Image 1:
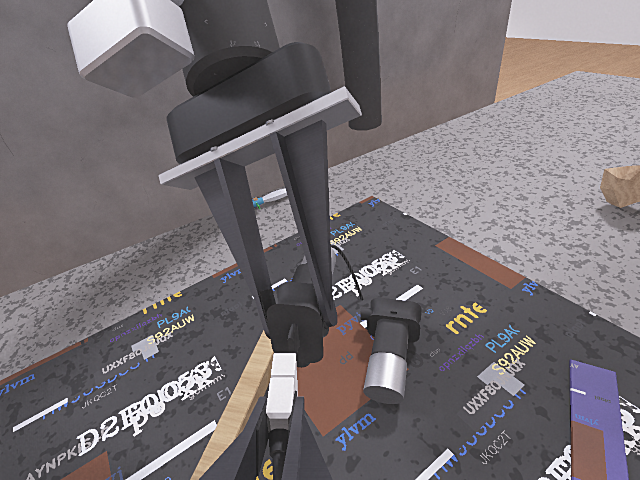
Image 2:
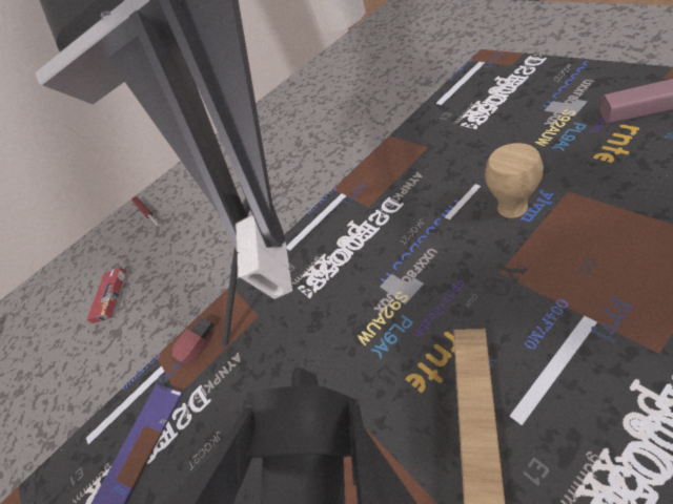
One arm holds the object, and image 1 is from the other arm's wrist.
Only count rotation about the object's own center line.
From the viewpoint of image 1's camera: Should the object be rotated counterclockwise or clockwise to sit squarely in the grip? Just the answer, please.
Counterclockwise
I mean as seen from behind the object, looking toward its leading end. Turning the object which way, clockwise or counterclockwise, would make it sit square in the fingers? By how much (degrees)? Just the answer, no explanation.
Clockwise, 23 deg
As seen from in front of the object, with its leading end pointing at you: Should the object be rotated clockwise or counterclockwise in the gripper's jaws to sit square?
Counterclockwise
